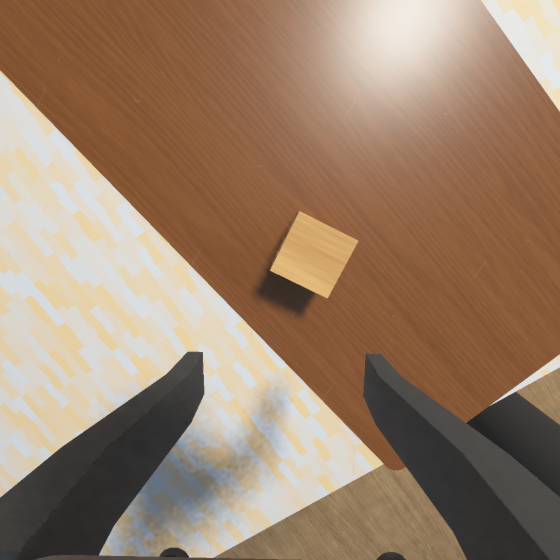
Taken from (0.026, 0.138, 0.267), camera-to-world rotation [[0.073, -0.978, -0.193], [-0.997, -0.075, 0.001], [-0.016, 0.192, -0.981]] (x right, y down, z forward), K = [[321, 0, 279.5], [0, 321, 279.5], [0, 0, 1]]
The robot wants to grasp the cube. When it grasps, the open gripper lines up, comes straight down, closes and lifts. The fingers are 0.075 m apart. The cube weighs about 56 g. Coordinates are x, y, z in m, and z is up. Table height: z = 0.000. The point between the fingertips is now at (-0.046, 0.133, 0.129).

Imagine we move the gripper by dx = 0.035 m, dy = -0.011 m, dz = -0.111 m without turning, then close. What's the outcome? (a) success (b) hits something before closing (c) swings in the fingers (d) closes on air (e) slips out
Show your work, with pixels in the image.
Open fingertips: (253, 265) and (349, 266)
Their height above the table: 0.017 m
Way in: clear.
The fingers overlap it by 0.028 m from their tips.
Width at the pads: 0.053 m
Once gripped, the pads press on it about 10° from head-on.
Weight: about 56 g
Center of mass: (311, 252), 0.012 m horizontally from the middle of where it's gripped
The pads can hold that.
Answer: a

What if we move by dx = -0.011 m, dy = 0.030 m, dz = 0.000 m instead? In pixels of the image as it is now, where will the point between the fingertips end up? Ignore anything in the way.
(217, 391)

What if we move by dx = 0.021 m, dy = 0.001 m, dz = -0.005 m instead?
(284, 326)

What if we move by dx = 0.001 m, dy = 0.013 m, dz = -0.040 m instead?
(261, 337)

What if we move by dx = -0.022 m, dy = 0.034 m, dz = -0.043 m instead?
(225, 368)
